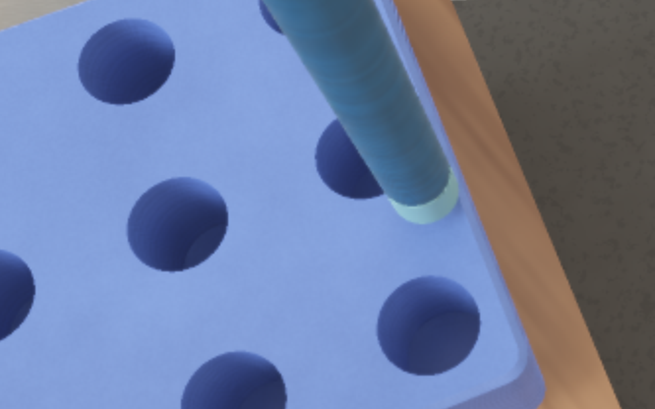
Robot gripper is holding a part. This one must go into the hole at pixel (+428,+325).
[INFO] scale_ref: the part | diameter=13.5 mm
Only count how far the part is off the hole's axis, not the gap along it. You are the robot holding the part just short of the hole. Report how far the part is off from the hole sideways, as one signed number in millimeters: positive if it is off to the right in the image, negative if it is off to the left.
-2 mm

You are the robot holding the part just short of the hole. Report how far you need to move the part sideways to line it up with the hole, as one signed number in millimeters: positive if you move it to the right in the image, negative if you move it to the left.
+2 mm

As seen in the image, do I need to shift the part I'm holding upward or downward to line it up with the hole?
downward

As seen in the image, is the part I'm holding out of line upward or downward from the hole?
upward

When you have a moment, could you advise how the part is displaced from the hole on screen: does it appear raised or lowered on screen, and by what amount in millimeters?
Raised, 27 mm
